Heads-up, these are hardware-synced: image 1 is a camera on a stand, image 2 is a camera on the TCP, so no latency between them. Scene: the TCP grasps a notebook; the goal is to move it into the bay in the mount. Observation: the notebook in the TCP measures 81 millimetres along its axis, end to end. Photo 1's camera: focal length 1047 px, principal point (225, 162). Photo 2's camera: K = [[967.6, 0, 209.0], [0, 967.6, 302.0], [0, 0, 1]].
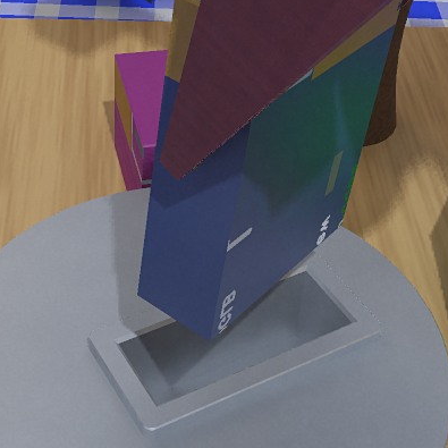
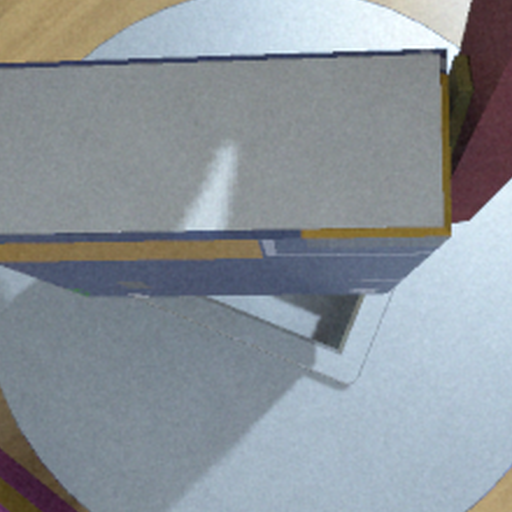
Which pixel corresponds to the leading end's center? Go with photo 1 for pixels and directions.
(245, 260)
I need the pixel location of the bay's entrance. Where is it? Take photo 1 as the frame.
(237, 330)
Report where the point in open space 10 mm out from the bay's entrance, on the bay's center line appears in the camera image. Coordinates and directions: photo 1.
(240, 304)
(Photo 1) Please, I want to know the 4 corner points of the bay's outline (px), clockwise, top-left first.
(118, 341), (306, 268), (352, 320), (158, 402)
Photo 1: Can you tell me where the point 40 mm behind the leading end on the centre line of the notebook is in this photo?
(271, 131)
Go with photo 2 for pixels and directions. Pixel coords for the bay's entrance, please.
(234, 252)
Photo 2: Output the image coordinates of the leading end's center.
(235, 241)
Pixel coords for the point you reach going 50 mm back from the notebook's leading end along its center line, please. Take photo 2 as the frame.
(213, 195)
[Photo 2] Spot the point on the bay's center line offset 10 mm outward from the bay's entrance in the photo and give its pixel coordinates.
(234, 248)
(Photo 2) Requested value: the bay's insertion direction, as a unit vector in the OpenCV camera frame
[0.01, 0.04, 1.00]
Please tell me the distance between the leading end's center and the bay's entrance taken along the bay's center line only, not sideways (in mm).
26.1 mm
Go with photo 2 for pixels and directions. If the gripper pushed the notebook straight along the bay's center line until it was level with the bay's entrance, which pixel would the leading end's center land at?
(233, 253)
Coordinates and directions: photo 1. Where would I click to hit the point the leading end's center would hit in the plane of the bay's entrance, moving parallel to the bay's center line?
(237, 330)
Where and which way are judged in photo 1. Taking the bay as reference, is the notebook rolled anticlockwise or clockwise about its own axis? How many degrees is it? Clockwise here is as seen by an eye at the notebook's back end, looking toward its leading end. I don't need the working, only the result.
anticlockwise, 23 degrees
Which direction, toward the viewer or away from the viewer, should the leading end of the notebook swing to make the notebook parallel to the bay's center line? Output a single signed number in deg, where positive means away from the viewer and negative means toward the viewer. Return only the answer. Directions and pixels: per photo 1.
3
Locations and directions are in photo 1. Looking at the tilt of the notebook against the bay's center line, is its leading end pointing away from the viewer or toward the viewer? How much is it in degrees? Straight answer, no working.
toward, 3 degrees
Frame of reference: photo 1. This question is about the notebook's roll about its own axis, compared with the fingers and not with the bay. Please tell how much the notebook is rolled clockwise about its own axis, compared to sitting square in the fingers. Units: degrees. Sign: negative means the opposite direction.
0
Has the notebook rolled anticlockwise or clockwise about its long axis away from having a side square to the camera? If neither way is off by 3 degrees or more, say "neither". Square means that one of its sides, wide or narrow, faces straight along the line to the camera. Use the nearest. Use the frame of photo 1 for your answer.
clockwise
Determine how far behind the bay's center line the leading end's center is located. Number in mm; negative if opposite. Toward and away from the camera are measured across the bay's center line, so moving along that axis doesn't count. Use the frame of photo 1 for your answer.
0.1
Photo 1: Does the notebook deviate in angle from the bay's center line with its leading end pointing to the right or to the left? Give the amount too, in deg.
left, 4 degrees
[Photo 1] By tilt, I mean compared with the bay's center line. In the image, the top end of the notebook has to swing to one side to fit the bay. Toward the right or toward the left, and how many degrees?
Toward the left, 4°
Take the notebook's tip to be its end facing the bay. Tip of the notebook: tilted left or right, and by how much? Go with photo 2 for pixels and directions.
Right by 5°
